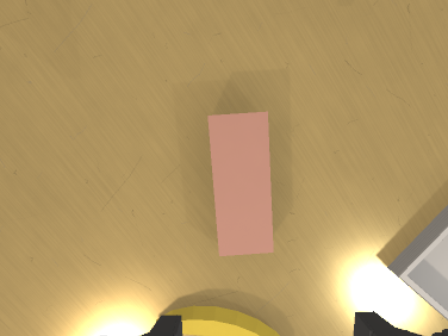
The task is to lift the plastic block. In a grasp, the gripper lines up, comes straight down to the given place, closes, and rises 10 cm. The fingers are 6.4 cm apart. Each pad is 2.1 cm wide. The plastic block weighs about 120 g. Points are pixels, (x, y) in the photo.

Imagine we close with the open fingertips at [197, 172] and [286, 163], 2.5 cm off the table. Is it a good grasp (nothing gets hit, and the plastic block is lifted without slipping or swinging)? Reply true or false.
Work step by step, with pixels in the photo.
Way in: clear.
The fingers overlap it by 0.9 cm from their tips.
Width at the pads: 4.0 cm
Once gripped, the pads press on it head-on.
Weight: about 120 g
Center of mass: [241, 185], 1.3 cm horizontally from the middle of where it's gripped
The pads can hold that.
Answer: true
